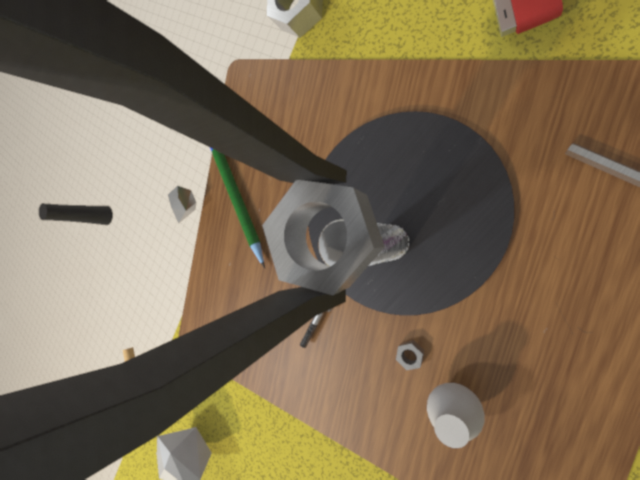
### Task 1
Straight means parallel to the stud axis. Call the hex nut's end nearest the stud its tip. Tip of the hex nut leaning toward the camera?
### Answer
No
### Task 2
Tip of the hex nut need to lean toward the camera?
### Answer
Yes
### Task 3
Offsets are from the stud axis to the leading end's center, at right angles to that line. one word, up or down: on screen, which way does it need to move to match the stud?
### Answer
down
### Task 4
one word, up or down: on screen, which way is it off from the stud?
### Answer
up
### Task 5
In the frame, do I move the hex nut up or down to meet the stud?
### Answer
down
